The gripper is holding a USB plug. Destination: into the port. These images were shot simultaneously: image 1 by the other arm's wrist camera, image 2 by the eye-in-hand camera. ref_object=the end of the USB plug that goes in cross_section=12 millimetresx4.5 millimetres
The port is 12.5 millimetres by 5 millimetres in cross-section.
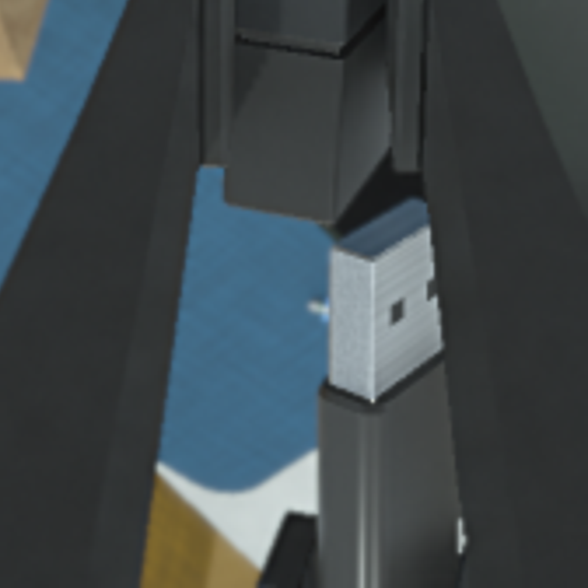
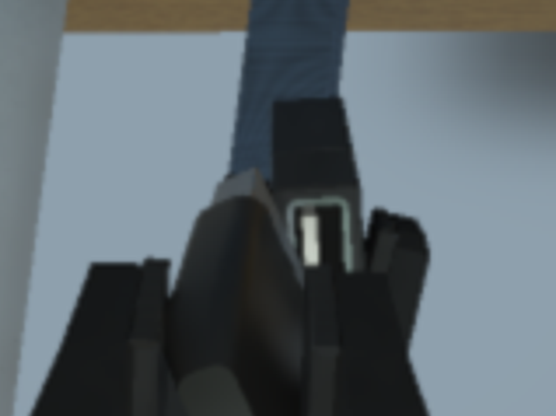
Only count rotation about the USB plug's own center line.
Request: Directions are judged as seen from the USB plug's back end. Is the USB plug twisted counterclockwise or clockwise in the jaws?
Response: Counterclockwise
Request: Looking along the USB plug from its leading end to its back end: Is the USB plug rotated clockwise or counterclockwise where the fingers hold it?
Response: Clockwise
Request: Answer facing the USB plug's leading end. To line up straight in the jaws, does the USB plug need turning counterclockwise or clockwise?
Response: Counterclockwise
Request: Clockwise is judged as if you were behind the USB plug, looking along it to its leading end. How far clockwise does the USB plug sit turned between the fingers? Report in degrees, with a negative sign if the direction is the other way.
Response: -26
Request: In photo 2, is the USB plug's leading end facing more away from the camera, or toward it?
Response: Away
